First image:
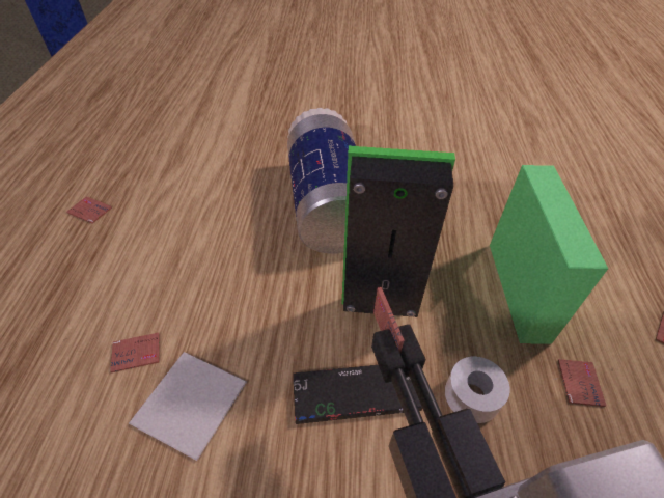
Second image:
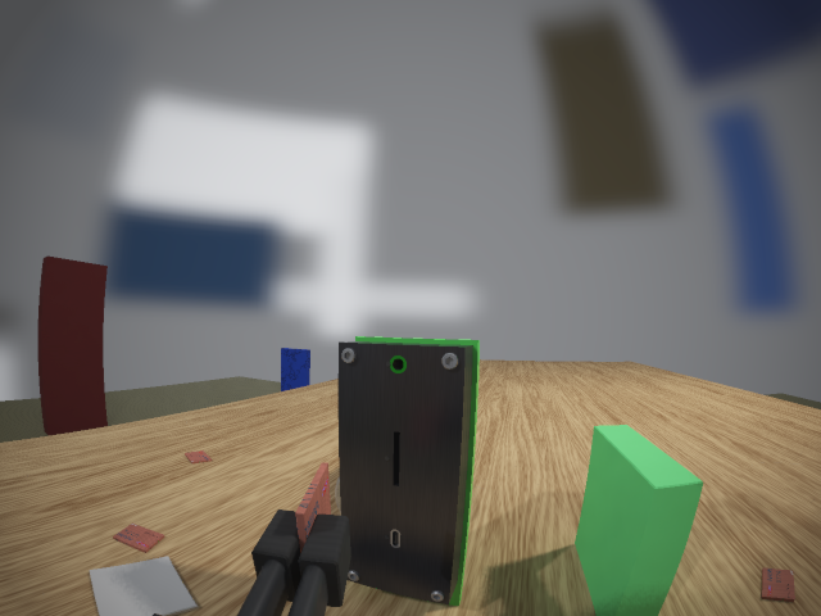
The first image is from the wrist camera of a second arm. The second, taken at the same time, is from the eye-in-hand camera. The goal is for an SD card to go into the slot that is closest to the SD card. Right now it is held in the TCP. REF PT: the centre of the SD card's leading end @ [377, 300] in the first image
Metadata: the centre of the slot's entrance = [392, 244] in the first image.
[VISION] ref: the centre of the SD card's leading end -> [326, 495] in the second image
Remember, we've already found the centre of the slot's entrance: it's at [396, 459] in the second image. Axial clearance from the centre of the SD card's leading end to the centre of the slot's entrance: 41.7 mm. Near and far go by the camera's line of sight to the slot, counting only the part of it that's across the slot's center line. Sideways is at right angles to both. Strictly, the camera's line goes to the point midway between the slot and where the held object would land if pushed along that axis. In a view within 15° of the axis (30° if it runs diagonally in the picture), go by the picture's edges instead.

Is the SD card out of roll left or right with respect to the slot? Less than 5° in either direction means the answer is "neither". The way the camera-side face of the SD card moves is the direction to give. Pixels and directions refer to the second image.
neither
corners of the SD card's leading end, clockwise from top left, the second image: [321, 462], [328, 462], [332, 526], [326, 525]

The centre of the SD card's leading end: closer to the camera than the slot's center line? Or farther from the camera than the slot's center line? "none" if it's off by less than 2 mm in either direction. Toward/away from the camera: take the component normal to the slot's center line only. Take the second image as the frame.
farther

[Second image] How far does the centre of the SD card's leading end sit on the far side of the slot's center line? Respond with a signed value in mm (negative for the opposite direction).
6
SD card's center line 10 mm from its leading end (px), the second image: [321, 510]
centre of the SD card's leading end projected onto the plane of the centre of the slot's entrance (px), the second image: [378, 457]

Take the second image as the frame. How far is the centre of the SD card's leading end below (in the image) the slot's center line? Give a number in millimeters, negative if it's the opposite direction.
-6

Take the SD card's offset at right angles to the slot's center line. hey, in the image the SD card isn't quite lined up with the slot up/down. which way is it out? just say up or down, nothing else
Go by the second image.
up
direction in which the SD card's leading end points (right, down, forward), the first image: [-0.28, -0.73, 0.62]
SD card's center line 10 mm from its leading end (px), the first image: [383, 315]
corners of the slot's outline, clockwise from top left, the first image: [392, 229], [396, 230], [392, 257], [387, 257]
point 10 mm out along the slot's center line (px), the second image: [387, 467]
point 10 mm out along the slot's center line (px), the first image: [392, 256]
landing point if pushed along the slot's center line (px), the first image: [378, 243]

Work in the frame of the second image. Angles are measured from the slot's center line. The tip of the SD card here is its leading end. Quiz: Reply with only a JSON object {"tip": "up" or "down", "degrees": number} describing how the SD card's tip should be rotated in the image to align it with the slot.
{"tip": "down", "degrees": 16}

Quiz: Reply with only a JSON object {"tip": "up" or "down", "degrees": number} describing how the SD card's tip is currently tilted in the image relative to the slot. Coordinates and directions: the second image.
{"tip": "up", "degrees": 16}
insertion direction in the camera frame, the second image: [0.32, 0.05, 0.95]

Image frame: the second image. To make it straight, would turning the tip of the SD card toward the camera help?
Yes

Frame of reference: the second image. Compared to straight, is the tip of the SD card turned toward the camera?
No
